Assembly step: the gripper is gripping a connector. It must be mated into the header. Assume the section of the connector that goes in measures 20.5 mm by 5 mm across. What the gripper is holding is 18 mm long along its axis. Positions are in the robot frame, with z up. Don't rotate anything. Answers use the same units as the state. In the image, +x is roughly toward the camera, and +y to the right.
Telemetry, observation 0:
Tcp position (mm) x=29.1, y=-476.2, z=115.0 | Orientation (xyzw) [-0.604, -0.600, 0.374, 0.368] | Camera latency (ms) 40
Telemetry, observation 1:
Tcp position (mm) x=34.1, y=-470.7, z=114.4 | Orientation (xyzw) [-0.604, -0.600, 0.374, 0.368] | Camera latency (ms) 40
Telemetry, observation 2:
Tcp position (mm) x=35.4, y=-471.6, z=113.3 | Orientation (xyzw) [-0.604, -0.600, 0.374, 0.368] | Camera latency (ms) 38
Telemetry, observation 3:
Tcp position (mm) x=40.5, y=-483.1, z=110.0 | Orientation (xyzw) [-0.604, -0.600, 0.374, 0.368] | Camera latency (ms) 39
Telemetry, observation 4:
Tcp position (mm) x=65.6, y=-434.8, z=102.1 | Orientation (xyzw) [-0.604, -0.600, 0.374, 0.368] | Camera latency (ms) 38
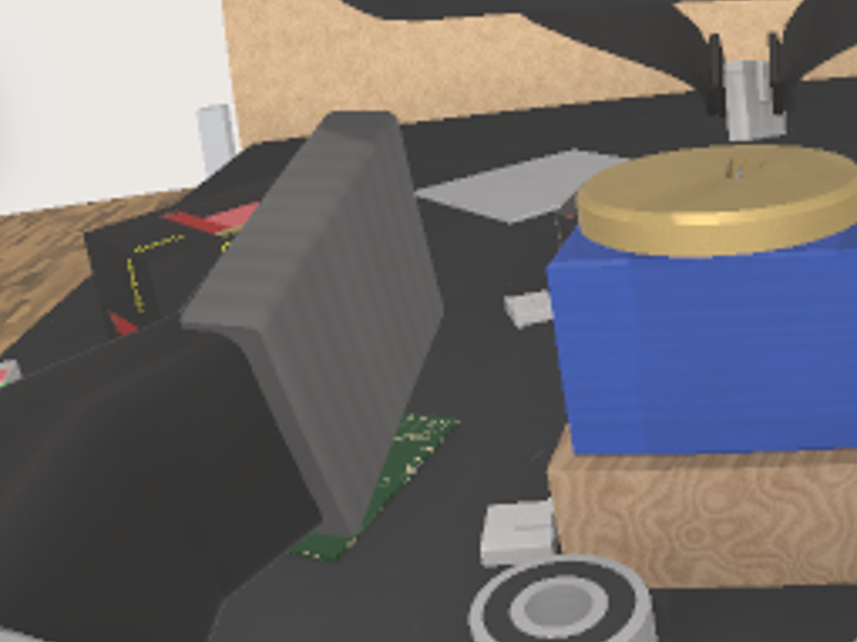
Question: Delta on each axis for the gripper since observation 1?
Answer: x=31.5, y=35.9, z=-12.3
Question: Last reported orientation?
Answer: [-0.604, -0.600, 0.374, 0.368]
